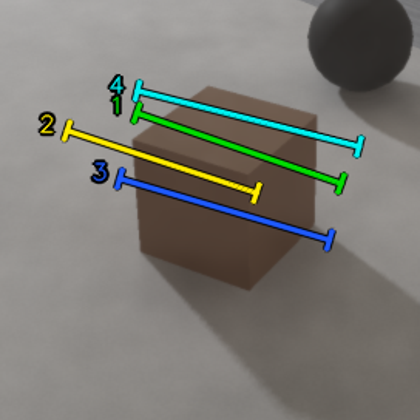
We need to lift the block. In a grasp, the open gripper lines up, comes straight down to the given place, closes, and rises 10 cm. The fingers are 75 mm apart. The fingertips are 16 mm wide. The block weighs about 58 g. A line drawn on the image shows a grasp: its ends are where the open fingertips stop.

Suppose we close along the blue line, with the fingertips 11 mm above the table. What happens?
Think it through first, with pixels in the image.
Open fingertips: (119, 178) and (329, 240)
Way in: clear.
The fingers overlap it by 29 mm from their tips.
Width at the pads: 39 mm
Once gripped, the pads press on it head-on.
Weight: about 58 g
Center of mass: (227, 184), 1 mm horizontally from the middle of where it's gripped
The pads can hold that.
Answer: It's held firmly, and lifts cleanly.
